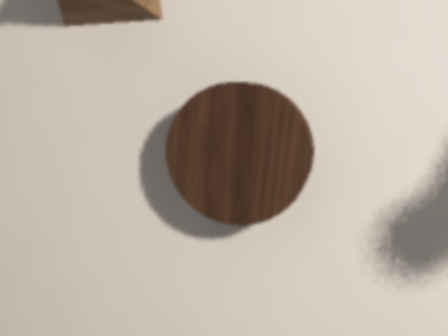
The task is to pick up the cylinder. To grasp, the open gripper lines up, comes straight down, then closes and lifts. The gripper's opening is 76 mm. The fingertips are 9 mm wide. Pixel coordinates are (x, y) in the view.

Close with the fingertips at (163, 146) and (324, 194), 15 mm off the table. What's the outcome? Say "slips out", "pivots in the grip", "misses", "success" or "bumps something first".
success
